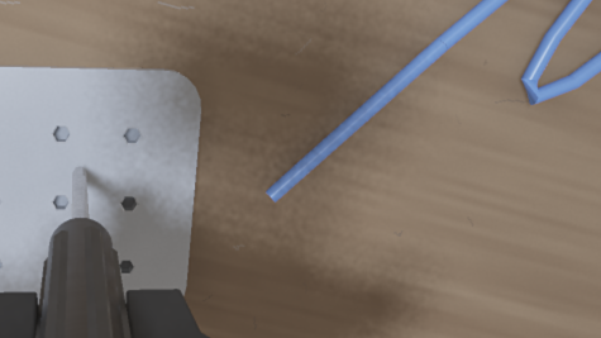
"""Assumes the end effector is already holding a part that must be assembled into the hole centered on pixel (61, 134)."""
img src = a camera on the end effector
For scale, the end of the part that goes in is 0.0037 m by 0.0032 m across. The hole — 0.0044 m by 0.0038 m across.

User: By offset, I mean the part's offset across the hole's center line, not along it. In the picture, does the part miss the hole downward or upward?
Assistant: It misses downward in the picture.
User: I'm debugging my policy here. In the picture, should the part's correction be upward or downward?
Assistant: Upward
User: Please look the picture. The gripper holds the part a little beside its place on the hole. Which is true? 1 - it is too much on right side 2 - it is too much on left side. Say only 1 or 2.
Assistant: 1
